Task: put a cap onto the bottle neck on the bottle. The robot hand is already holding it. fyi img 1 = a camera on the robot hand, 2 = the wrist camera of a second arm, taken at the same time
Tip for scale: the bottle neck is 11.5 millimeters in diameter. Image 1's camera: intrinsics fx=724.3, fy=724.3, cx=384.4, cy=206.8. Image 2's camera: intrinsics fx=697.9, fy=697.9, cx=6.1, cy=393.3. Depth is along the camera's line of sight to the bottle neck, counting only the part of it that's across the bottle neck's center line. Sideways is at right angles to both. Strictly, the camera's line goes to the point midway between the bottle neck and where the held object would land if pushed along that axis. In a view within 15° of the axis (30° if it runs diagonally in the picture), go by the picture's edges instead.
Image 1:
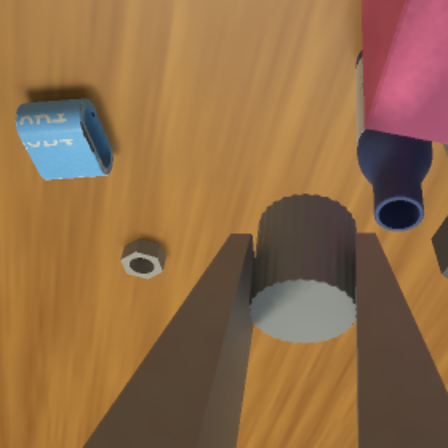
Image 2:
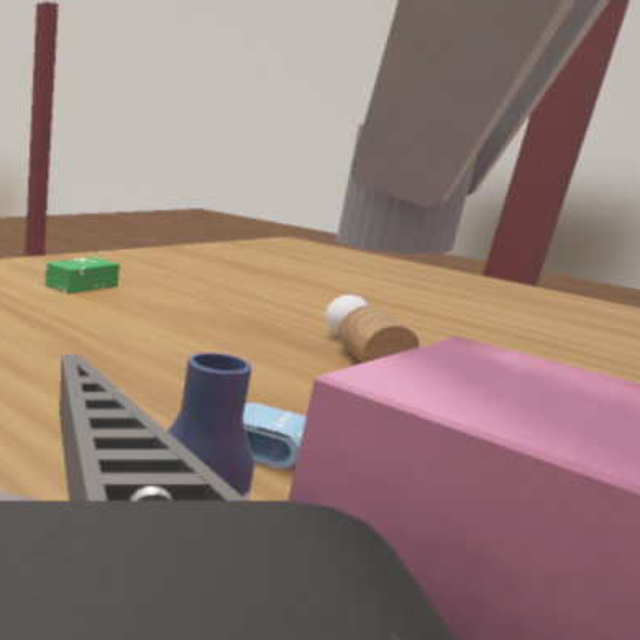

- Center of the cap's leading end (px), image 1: [307, 228]
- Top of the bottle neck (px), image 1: [399, 214]
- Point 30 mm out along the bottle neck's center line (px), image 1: [406, 322]
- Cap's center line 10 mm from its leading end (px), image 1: [305, 269]
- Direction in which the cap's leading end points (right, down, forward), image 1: [-0.03, -0.72, 0.70]
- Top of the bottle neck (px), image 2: [219, 362]
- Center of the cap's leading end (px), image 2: [392, 244]
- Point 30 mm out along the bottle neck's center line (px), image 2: [246, 193]
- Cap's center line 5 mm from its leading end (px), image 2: [399, 215]
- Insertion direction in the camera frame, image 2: [-0.04, 0.93, 0.38]
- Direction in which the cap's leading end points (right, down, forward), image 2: [-0.02, 0.93, 0.37]
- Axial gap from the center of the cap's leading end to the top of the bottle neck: 22.3 mm
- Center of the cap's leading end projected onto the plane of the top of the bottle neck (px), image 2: [363, 365]
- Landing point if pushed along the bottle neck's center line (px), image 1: [312, 149]
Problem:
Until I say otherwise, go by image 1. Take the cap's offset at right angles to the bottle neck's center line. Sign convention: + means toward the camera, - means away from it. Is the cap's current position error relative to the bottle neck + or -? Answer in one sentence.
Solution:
The error is +.
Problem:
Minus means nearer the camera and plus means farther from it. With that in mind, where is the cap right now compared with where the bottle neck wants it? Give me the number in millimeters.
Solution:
-19.5 mm
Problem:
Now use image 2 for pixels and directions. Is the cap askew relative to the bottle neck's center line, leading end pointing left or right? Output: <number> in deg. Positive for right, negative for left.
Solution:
1
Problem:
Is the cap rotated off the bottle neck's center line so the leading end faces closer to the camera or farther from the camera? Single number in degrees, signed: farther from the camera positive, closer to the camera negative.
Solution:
0
